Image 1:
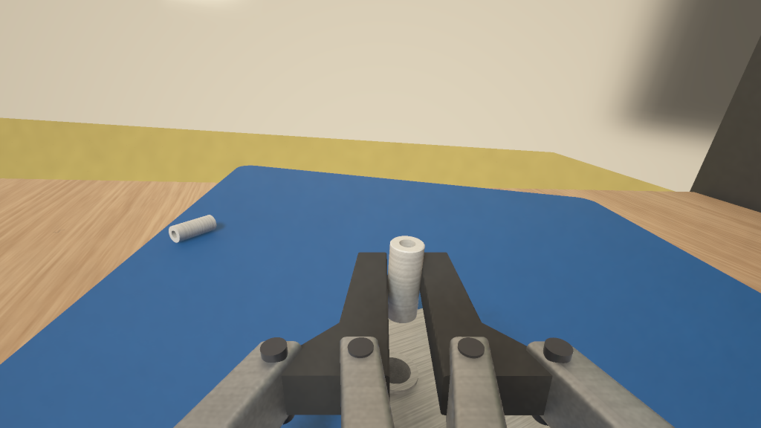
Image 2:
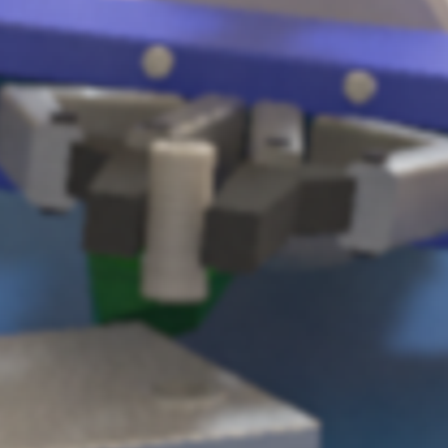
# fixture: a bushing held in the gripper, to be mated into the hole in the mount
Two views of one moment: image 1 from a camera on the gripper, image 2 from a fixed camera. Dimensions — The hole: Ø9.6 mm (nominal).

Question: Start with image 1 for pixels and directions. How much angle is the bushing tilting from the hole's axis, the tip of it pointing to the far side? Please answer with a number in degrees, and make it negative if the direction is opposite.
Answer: +2
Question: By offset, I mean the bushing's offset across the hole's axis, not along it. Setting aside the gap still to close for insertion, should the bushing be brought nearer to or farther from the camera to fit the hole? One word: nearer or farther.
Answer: nearer
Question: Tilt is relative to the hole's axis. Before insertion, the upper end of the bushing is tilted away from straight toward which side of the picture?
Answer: Left
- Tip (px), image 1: (400, 312)
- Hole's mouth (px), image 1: (393, 370)
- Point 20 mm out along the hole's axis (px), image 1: (404, 311)
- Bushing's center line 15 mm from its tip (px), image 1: (405, 266)
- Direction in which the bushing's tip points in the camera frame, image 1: [-0.05, 0.92, 0.40]
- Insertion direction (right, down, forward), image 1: [-0.12, 0.92, 0.36]
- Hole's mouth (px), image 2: (180, 389)
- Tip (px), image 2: (173, 294)
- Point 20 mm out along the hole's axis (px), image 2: (179, 257)
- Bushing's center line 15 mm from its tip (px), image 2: (179, 192)
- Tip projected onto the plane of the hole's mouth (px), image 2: (174, 397)
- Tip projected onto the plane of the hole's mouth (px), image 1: (393, 356)
